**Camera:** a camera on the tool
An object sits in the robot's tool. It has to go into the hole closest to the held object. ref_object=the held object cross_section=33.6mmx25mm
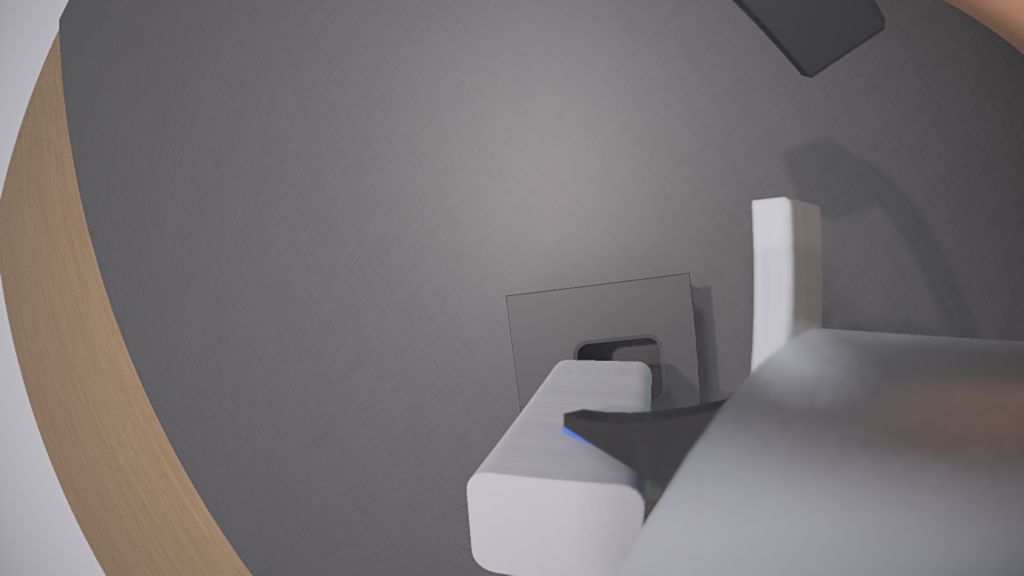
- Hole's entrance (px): [619, 372]
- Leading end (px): [601, 395]
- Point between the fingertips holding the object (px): [569, 482]
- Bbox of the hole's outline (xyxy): [575, 336, 663, 404]
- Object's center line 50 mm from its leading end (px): [579, 463]
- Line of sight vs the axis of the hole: 13.7 deg
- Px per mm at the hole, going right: 2.4
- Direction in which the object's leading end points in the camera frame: [0.30, -0.10, 0.95]

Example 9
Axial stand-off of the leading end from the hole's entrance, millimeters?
Unclear when looking along the axis: about 25 to 46 mm. A look from the side would settle it.
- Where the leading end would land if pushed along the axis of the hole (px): [611, 372]
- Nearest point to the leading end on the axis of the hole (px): [611, 394]

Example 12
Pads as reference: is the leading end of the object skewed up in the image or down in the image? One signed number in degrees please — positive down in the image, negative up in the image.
-4.7

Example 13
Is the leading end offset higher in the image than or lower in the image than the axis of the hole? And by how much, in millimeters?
Lower, 1 mm

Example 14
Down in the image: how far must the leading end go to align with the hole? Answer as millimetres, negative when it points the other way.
-1

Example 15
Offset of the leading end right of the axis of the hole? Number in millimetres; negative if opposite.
-3

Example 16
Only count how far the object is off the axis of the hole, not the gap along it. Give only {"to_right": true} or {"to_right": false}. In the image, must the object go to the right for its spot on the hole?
{"to_right": true}

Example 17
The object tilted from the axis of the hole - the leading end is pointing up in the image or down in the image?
Up

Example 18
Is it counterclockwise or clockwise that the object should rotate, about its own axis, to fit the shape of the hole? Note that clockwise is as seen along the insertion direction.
Counterclockwise

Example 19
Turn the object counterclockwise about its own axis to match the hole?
Yes
